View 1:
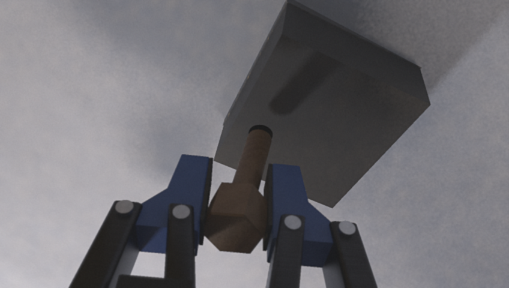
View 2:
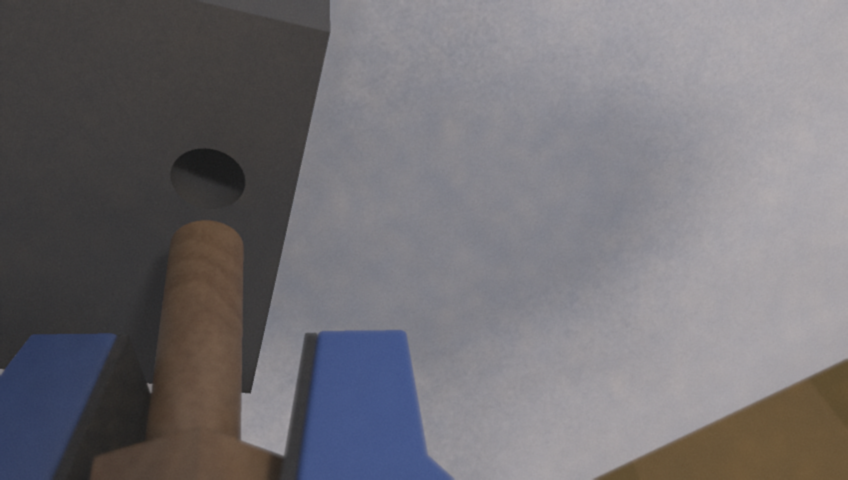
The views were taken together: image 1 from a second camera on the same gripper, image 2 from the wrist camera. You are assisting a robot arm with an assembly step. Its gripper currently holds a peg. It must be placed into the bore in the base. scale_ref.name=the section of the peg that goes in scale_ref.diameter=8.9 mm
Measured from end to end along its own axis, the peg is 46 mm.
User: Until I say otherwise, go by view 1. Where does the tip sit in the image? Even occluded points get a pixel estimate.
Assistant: [259, 138]
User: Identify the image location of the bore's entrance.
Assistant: [260, 134]
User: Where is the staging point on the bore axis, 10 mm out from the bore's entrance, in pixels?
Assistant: [257, 151]
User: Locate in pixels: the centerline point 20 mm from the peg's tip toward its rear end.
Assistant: [249, 174]
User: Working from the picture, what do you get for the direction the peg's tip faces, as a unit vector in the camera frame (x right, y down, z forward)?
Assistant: [0.19, -0.60, 0.78]
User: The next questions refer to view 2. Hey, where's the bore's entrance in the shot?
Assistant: [208, 179]
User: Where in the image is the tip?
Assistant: [207, 245]
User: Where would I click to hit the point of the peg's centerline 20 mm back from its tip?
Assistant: [198, 371]
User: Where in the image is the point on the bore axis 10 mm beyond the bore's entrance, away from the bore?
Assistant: [197, 225]
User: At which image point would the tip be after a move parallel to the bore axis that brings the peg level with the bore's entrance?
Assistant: [214, 208]
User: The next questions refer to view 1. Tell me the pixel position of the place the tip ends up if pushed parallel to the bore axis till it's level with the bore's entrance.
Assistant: [262, 125]
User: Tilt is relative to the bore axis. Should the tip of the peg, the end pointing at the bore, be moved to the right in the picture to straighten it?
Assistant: No
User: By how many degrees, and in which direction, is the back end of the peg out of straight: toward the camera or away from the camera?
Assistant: 4.0°, toward the camera
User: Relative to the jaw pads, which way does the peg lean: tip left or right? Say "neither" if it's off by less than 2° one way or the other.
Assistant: right
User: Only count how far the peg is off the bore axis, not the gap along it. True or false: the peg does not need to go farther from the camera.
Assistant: False
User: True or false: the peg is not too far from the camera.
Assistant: True
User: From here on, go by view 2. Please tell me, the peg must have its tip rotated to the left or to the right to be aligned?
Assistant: To the right.
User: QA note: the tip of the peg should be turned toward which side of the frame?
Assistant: Right
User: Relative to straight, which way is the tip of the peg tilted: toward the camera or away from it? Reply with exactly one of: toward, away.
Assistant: toward
